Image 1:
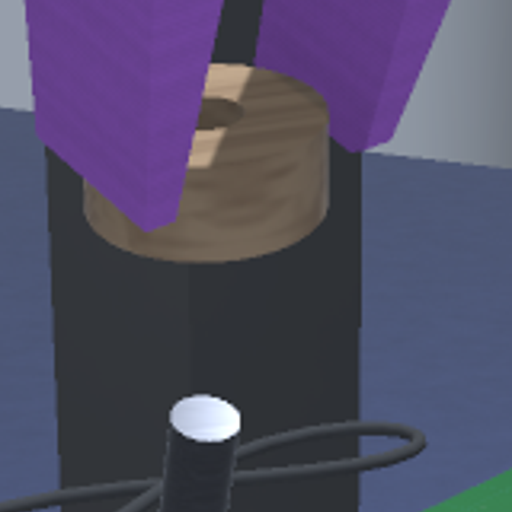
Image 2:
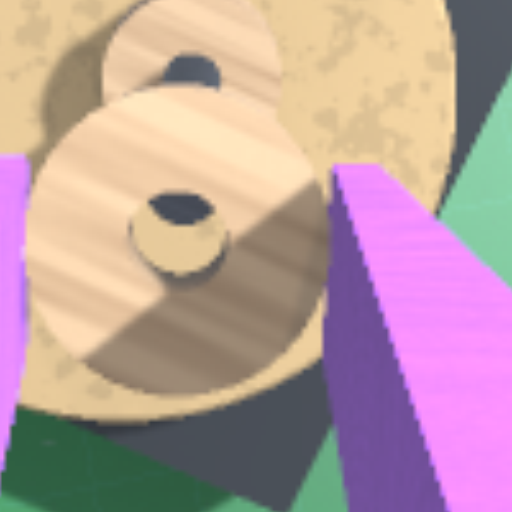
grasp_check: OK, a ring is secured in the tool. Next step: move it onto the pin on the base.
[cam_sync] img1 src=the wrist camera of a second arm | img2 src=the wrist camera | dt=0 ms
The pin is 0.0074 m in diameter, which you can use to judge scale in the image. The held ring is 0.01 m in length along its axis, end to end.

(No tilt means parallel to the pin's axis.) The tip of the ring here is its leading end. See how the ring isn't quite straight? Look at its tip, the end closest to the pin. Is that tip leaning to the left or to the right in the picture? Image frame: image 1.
Right
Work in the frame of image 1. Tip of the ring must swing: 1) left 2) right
1
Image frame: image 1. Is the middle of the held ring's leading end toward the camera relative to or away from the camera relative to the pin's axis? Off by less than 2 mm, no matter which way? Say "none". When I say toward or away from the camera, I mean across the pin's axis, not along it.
away
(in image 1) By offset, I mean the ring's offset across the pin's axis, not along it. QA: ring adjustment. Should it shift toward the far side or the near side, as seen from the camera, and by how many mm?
Near side, 2.9 mm
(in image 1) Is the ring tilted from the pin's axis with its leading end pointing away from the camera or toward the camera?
toward
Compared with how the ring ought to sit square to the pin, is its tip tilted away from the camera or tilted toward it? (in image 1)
Toward it
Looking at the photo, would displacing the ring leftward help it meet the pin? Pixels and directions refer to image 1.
No
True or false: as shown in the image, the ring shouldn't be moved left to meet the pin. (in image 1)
True
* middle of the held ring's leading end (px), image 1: [206, 207]
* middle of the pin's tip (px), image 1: [205, 418]
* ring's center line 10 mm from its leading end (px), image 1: [204, 113]
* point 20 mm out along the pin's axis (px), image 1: [226, 264]
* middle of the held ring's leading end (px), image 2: [179, 226]
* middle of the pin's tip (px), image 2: [183, 189]
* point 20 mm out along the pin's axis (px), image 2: [179, 254]
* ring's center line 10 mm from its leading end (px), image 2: [177, 241]
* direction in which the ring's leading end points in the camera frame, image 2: [0.01, 0.03, 1.00]
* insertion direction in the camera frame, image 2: [0.01, -0.16, 0.99]
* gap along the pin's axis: 2.43 cm
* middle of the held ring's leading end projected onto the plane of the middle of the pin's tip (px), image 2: [185, 151]
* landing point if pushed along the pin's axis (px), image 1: [182, 398]
